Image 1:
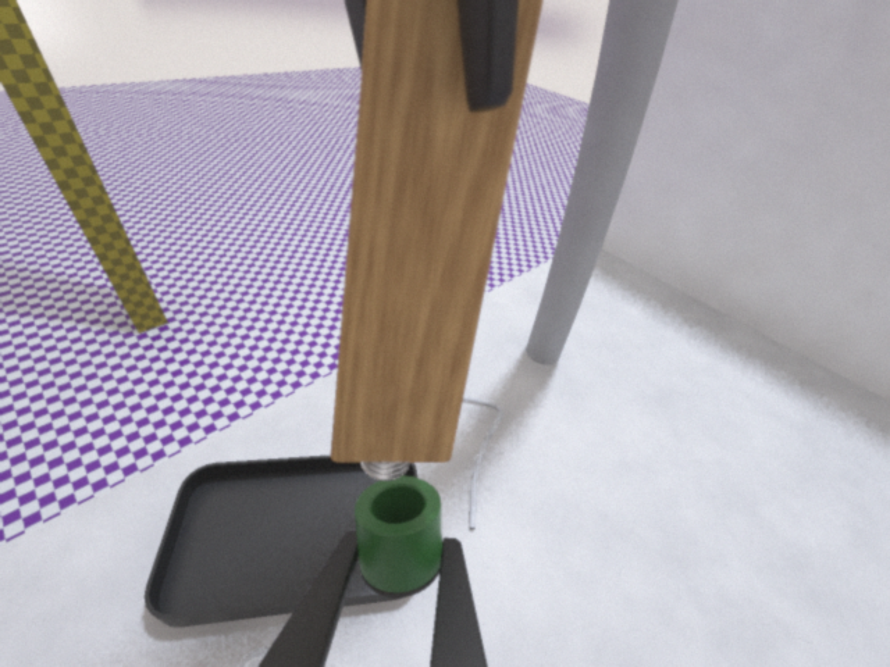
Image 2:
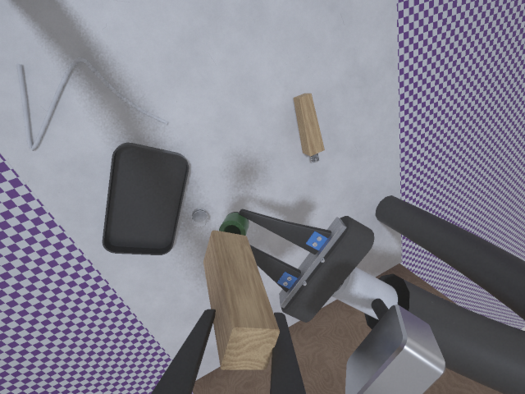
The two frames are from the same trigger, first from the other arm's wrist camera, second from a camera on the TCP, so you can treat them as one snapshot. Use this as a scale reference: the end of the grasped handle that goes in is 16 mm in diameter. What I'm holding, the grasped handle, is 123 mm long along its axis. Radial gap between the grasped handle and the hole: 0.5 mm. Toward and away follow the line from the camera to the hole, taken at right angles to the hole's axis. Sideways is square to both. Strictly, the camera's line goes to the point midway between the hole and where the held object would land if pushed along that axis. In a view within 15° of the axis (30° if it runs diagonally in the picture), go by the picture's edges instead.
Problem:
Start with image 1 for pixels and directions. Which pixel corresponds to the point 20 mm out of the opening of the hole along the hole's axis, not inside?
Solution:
(394, 447)
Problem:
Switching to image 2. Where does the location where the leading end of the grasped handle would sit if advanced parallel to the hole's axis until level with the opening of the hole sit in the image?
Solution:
(225, 234)
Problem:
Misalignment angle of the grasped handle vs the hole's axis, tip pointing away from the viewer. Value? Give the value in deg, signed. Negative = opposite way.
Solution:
11
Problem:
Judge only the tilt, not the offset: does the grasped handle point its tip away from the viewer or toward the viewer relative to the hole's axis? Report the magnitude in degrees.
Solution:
11° away
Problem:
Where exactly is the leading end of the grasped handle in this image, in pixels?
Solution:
(223, 239)
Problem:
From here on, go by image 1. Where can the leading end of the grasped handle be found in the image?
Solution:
(385, 460)
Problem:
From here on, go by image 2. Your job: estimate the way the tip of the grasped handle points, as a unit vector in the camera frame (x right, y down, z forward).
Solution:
[-0.26, -0.26, 0.93]
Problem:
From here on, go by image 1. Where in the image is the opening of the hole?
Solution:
(398, 502)
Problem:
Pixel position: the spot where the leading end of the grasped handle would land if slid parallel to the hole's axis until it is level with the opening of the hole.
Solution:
(387, 491)
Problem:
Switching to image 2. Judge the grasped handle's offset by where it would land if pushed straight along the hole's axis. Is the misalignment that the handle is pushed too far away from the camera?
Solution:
Yes
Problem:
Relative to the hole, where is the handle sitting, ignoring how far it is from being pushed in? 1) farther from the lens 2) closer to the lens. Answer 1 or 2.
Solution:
1
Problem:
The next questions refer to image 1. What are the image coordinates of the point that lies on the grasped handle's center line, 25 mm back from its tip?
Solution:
(393, 404)
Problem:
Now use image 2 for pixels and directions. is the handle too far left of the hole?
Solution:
yes
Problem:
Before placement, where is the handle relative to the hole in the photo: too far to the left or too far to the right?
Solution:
It's too far to the left.
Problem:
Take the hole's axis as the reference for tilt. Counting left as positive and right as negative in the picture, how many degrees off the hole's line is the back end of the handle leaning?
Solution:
-17°
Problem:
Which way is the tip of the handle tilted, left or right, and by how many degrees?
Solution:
Left, 17 degrees
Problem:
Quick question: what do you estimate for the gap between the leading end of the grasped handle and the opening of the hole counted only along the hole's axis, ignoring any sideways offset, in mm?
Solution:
12
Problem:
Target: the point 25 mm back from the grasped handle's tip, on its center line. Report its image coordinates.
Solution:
(226, 252)
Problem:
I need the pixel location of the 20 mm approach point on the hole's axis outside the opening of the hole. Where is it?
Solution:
(227, 243)
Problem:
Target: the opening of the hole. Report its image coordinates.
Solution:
(232, 233)
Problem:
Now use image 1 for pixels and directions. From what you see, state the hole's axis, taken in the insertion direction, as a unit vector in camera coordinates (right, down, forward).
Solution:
[0.01, 0.95, 0.31]
